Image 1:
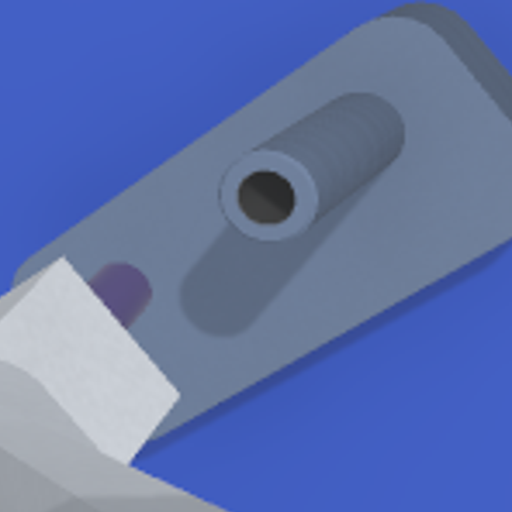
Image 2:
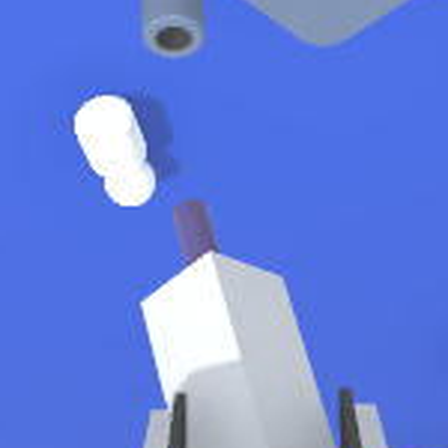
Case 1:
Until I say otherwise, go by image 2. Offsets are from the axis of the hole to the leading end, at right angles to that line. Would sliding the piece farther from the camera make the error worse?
Yes

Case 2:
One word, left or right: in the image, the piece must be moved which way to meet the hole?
left

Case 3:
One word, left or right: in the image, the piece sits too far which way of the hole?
right

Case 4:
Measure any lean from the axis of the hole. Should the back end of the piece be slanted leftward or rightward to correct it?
It should be slanted leftward.

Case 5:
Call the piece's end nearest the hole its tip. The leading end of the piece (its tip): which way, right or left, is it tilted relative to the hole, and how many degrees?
Left, 12°
